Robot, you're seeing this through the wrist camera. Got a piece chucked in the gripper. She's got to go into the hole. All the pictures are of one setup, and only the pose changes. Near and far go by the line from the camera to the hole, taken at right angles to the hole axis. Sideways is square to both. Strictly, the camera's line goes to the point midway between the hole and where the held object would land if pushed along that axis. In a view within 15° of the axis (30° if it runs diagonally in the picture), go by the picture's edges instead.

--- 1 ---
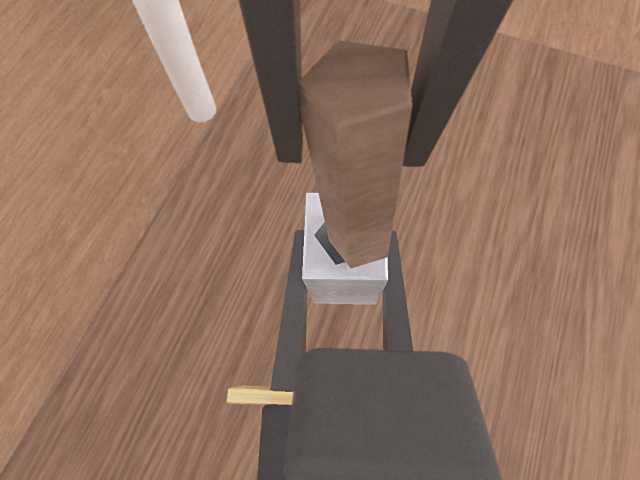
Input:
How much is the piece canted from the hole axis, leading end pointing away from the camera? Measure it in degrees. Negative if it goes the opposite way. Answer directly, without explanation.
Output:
-4

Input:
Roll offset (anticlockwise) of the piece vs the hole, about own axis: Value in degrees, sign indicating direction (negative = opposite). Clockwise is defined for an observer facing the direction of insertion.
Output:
0

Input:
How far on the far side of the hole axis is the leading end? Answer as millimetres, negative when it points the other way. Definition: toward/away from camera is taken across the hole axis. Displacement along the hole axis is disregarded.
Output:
-3.2

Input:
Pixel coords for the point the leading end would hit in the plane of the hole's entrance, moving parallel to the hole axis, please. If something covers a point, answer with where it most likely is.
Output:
[360, 242]

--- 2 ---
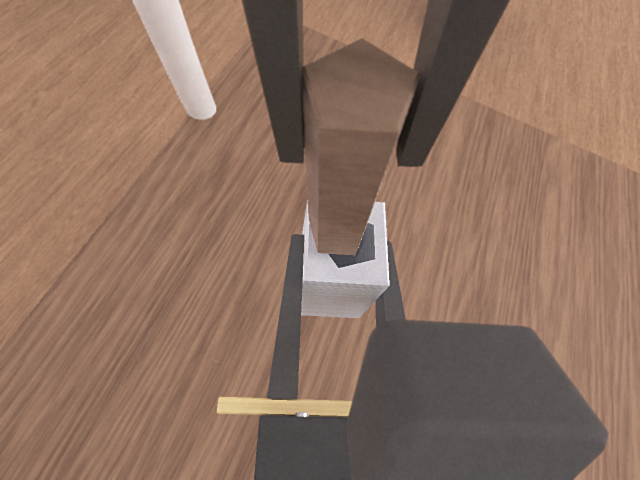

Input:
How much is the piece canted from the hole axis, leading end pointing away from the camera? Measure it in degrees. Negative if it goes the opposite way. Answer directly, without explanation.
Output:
7

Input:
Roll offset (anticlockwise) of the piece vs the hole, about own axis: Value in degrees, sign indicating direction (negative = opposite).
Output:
-20

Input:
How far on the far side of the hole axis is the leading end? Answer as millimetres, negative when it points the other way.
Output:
0.9

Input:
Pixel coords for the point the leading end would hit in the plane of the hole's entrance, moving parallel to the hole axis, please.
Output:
[336, 233]
